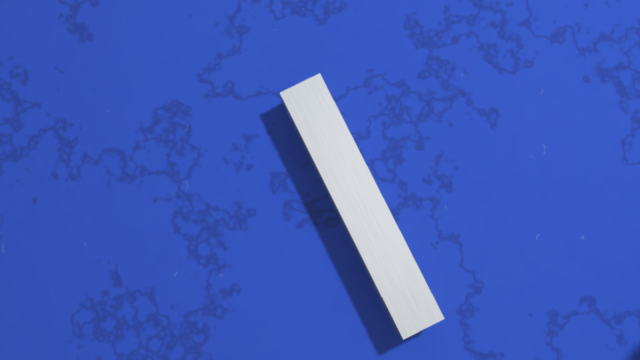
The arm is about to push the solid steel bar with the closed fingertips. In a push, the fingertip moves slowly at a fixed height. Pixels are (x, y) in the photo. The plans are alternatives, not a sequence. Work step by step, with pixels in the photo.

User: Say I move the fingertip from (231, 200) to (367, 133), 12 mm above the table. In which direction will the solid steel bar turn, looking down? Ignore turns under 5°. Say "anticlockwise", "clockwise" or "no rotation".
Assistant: Center of mass: (359, 206)
Looking along the push, its line passes 33 mm left of the center of mass.
Pushing on the left turns it clockwise.
Answer: clockwise

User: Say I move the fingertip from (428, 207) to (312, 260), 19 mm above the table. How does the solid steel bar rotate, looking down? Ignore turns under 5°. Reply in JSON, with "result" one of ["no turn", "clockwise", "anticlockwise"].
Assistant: Center of mass: (359, 206)
Looking along the push, its line passes 16 mm left of the center of mass.
Pushing on the left turns it clockwise.
Answer: {"result": "clockwise"}

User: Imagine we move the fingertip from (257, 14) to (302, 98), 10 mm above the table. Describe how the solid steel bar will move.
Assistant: Center of mass: (359, 206)
The line of the push goes through the center of mass.
That leaves almost no lever to turn it.
Answer: It slides along with almost no turn.
